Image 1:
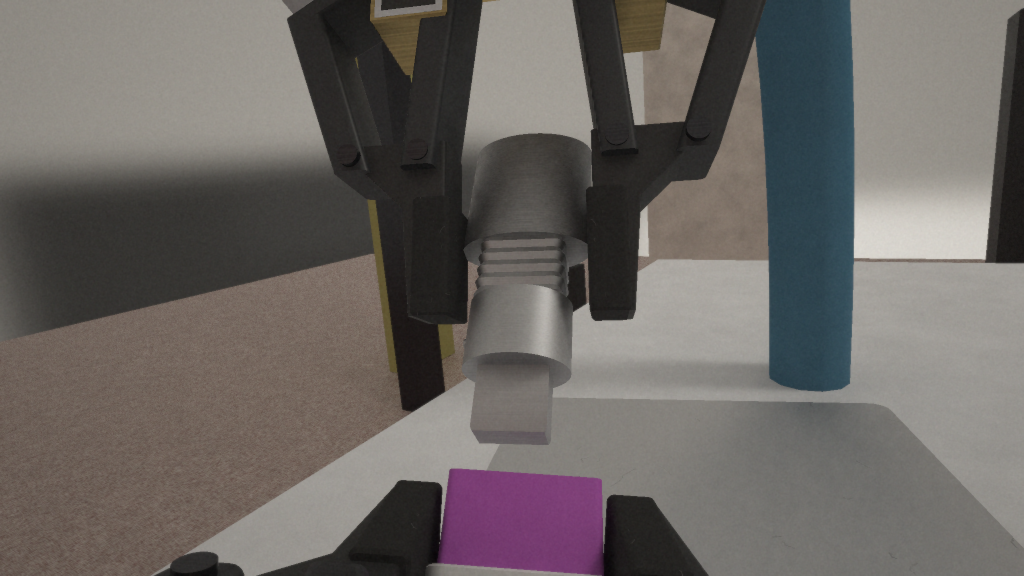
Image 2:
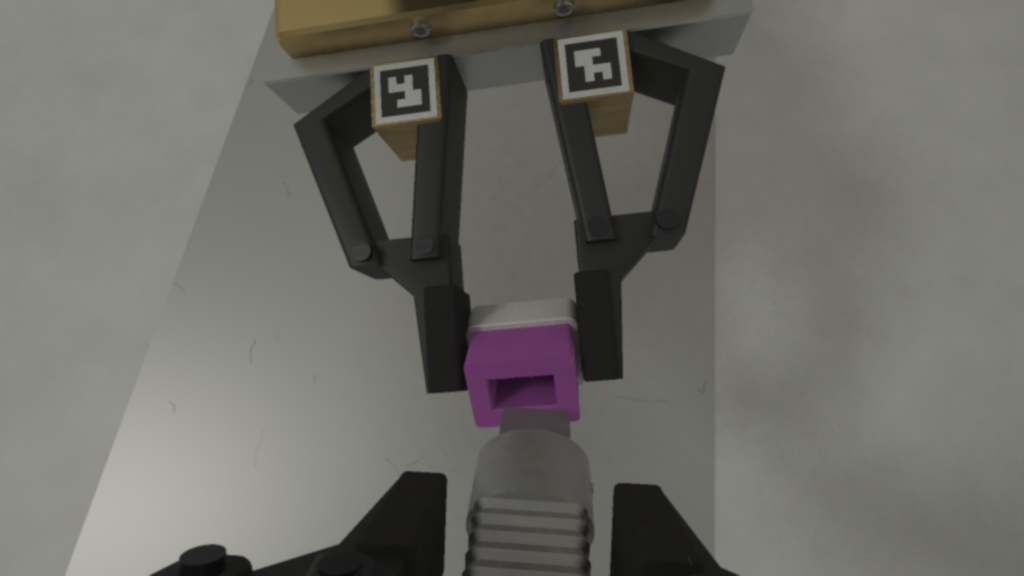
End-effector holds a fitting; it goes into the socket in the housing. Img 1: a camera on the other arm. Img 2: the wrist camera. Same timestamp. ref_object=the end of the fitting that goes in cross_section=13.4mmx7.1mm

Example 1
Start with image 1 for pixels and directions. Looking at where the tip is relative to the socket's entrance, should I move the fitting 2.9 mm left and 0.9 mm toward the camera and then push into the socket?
Not yet. That move goes the wrong way. Twist the fitting 9 deg counterclockwise, as seen from its back end. Shift the fitting 2.9 mm right and 0.9 mm toward the camera. Then slide it straight in.
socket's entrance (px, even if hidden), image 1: [524, 488]
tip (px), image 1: [510, 437]
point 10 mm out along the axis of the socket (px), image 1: [527, 430]
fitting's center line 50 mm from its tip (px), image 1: [528, 220]
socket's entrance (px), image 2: [522, 393]
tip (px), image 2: [535, 421]
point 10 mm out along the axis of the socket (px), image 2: [520, 423]
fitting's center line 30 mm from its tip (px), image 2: [528, 545]
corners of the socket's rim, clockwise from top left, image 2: [487, 380], [553, 375], [557, 405], [493, 410]
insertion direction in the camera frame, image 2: [0.06, -0.44, 0.90]
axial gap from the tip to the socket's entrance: 8.7 mm
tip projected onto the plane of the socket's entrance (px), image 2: [536, 395]
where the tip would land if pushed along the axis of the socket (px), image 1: [507, 488]
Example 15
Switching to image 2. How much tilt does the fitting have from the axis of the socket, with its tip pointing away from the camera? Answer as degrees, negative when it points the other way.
1
